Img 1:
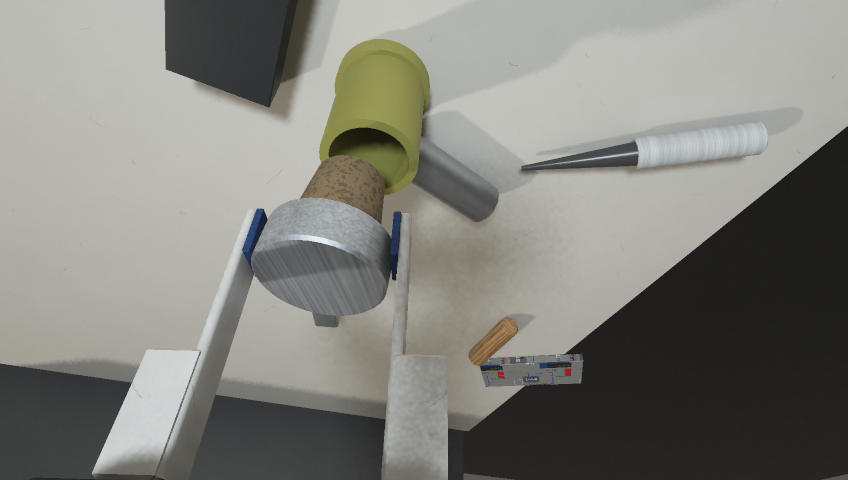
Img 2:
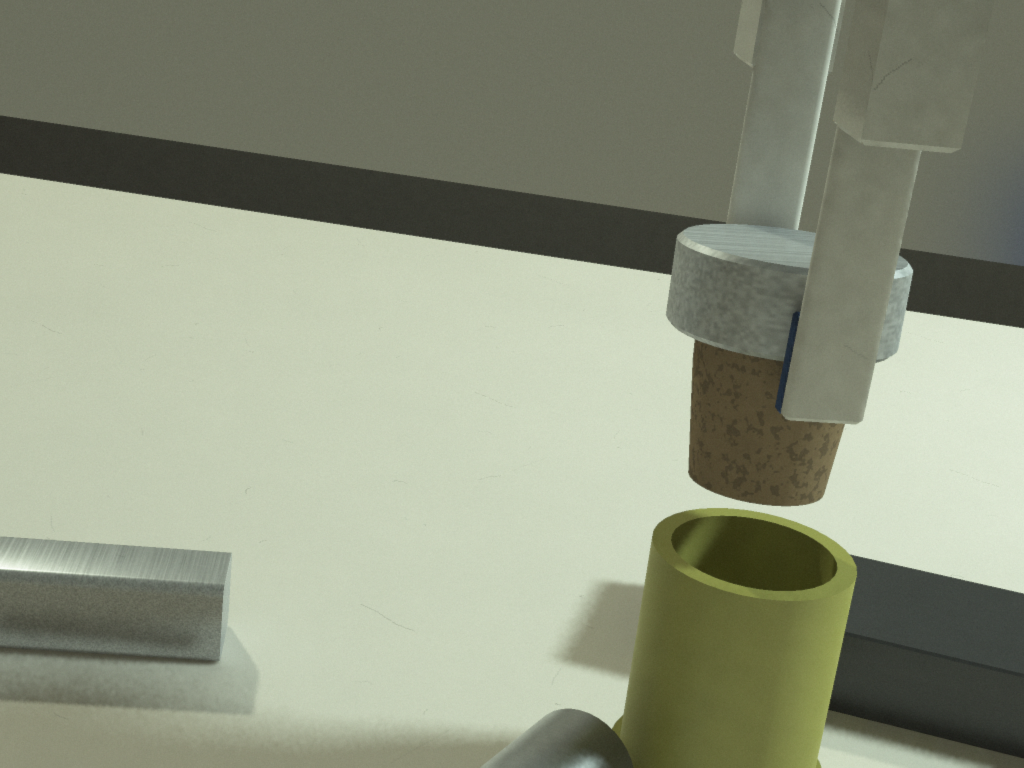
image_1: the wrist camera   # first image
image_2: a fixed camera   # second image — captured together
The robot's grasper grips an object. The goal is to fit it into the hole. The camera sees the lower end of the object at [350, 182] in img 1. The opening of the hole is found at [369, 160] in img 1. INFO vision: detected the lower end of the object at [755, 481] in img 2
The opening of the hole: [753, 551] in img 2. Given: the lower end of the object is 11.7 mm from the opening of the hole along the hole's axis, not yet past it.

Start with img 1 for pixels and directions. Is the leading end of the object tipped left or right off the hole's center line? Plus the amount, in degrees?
right, 4°
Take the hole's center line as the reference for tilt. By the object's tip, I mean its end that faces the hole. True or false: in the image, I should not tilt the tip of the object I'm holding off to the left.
False
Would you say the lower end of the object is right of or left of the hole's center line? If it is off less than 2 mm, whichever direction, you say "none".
left
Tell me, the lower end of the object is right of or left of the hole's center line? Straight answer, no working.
left
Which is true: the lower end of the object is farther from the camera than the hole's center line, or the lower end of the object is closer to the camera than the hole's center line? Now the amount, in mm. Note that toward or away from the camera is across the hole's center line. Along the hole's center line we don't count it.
farther, 1.5 mm
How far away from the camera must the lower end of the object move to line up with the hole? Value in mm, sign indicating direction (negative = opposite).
-1.5
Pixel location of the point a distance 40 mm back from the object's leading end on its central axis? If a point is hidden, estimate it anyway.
[322, 271]
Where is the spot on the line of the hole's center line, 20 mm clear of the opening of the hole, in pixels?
[361, 198]
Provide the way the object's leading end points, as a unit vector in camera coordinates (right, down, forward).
[0.12, -0.76, 0.63]
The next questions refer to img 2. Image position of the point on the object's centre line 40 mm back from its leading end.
[790, 268]
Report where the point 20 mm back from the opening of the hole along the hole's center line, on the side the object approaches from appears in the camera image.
[772, 450]
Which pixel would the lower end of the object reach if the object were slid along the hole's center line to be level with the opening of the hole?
[745, 539]
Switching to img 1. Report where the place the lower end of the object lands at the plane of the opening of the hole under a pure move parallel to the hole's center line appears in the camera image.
[355, 160]
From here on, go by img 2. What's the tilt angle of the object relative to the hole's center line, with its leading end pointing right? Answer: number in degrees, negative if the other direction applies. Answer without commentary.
1
